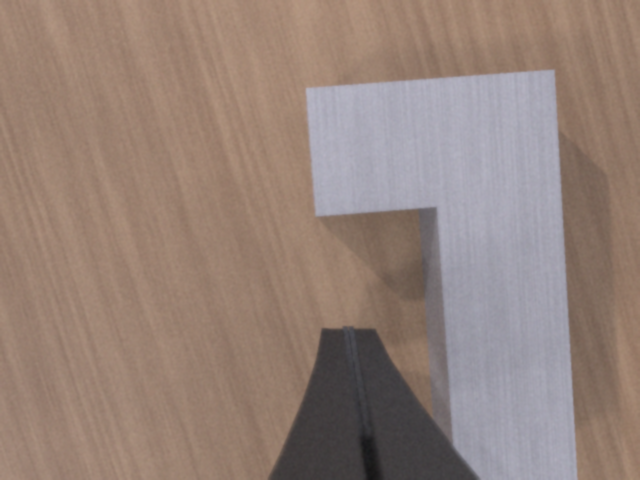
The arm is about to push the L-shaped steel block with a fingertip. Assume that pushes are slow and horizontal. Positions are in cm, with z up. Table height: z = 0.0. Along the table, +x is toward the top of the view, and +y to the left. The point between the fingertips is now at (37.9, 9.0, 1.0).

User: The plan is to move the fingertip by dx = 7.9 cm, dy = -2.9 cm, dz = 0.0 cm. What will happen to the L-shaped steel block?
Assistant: It slides, and turns clockwise by about 45° (seen from above).

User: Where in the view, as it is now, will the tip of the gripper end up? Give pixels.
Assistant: (465, 30)

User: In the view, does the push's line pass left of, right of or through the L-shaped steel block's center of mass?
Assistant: Left of it

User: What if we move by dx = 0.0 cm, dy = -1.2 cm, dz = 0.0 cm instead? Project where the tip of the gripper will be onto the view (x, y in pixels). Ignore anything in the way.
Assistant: (395, 350)

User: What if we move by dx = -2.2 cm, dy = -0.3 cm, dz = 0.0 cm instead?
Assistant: (360, 434)
